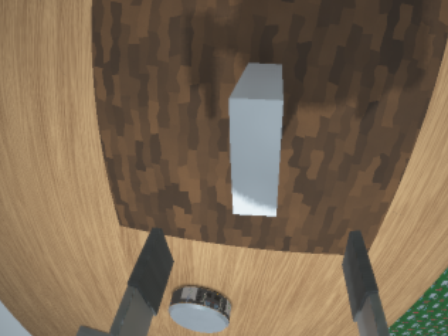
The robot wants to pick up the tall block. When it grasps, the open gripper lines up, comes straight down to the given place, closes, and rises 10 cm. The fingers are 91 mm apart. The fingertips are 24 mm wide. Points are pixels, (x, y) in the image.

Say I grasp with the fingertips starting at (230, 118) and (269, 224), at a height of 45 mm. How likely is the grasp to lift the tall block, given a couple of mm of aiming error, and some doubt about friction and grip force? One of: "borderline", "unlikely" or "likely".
unlikely
